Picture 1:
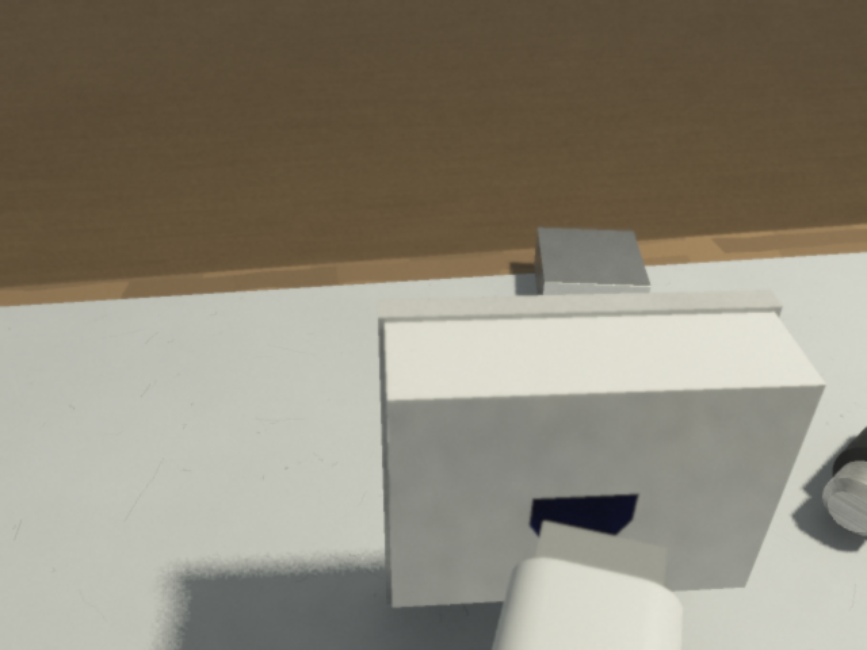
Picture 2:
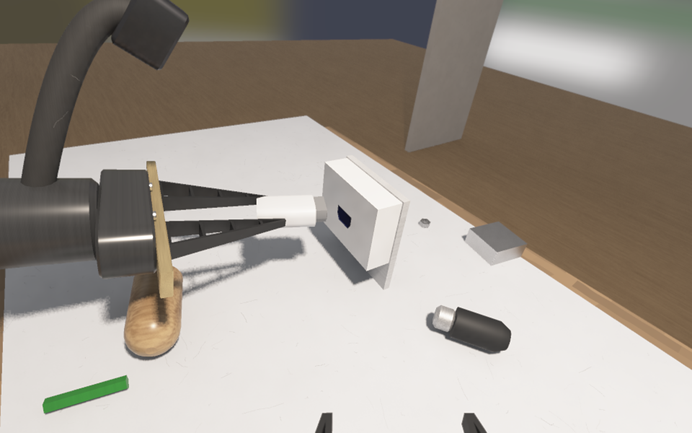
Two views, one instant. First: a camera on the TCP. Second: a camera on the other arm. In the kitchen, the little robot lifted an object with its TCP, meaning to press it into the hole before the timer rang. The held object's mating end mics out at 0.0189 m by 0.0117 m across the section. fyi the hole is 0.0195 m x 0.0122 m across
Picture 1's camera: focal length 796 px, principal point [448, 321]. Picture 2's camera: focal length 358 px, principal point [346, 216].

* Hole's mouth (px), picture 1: [581, 518]
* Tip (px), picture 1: [599, 556]
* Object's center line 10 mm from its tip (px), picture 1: [591, 610]
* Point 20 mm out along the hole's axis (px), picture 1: [608, 615]
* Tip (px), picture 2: [325, 209]
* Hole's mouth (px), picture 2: [343, 217]
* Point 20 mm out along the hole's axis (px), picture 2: [320, 223]
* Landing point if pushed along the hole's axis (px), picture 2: [343, 205]
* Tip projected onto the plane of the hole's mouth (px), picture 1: [577, 480]
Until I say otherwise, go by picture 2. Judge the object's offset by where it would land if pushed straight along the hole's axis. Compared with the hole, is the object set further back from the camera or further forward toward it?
Further forward
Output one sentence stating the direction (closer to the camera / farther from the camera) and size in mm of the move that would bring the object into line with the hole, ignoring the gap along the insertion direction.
Move it 5 mm farther from the camera.
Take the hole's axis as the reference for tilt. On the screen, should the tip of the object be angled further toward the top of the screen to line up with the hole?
Yes
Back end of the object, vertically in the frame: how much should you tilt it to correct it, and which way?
12°, down
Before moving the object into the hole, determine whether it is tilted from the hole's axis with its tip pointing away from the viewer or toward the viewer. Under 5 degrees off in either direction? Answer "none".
Toward
